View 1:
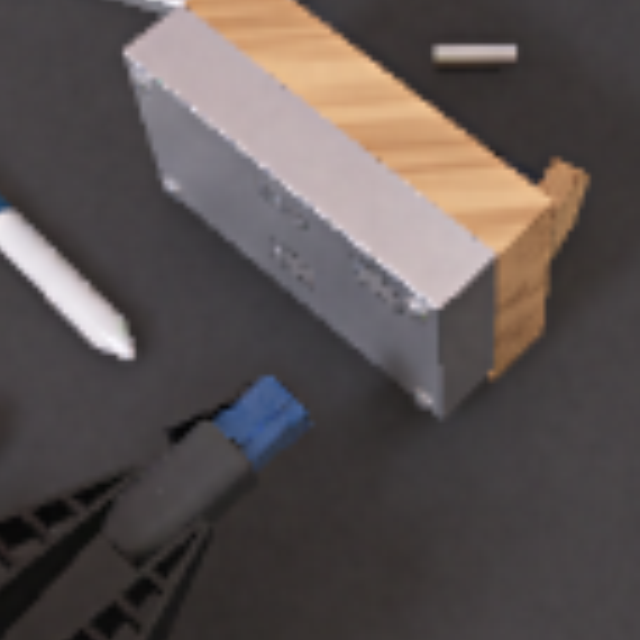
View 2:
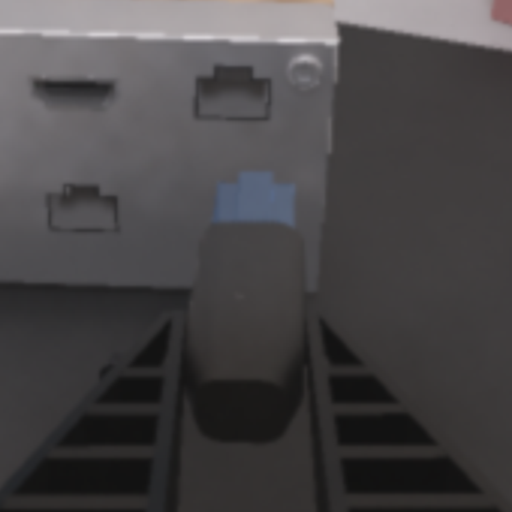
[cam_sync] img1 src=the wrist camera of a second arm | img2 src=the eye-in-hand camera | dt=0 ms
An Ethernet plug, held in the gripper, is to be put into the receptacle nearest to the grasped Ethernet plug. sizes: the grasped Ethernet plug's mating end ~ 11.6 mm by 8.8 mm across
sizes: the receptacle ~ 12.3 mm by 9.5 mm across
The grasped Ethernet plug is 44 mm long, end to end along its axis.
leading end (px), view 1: (289, 398)
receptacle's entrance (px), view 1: (376, 284)
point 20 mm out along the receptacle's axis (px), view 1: (307, 348)
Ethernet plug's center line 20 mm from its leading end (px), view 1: (214, 466)
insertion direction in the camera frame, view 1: [0.66, -0.65, 0.38]
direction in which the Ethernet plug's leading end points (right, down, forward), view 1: [0.69, -0.64, 0.34]
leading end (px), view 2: (256, 200)
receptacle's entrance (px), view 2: (232, 98)
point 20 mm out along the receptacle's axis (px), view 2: (229, 154)
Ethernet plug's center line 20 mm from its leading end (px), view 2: (250, 283)
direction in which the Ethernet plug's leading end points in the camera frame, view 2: [0.06, -0.56, 0.83]
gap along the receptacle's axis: 29.7 mm
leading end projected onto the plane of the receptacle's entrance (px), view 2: (257, 111)
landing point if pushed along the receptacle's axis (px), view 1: (392, 302)
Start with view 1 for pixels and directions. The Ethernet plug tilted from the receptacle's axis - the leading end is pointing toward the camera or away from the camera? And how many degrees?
toward, 3°
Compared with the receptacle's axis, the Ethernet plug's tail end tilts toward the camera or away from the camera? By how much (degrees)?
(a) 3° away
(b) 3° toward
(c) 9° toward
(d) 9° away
a
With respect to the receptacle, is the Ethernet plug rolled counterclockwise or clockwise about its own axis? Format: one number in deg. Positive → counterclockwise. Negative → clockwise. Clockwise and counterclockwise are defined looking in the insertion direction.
2
